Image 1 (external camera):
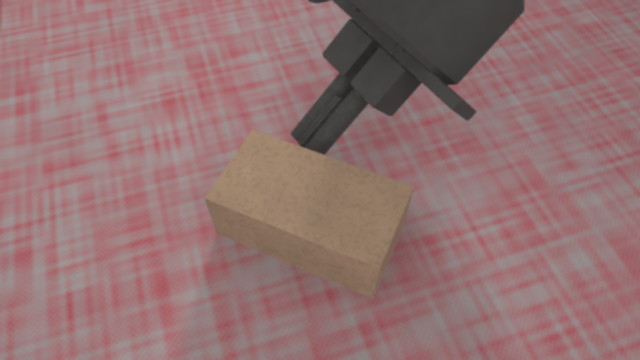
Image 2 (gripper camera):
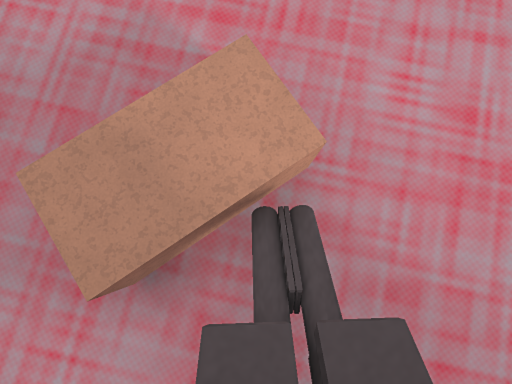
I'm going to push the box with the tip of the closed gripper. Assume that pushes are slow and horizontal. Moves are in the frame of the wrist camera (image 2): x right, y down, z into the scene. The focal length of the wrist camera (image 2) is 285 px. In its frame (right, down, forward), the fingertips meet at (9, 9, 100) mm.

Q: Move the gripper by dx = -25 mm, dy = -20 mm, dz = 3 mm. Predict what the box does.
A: It slides, and turns counterclockwise by about 10° (seen from above).
